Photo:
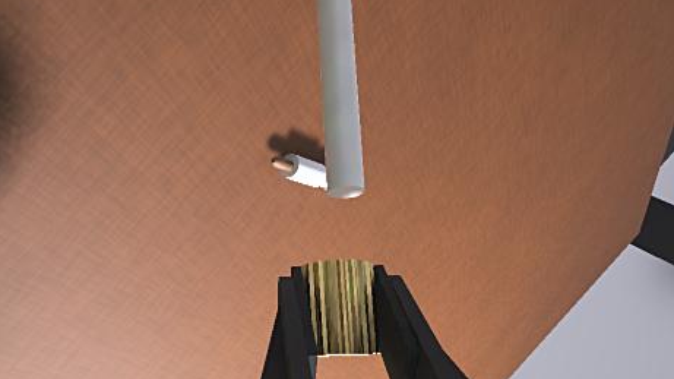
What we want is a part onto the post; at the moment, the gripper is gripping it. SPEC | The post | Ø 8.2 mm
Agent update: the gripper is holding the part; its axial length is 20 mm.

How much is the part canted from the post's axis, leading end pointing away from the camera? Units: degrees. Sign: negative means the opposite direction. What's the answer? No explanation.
-1
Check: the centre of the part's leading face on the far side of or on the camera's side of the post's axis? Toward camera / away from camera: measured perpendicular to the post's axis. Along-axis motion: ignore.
Far side
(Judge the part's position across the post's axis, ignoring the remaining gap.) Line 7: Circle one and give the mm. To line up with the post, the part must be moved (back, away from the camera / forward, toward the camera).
Forward, toward the camera, 5 mm
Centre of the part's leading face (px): (335,266)
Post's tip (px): (345,192)
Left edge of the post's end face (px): (327,193)
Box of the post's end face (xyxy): [327, 185, 364, 198]
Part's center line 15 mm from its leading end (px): (339,333)
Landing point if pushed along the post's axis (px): (331,201)
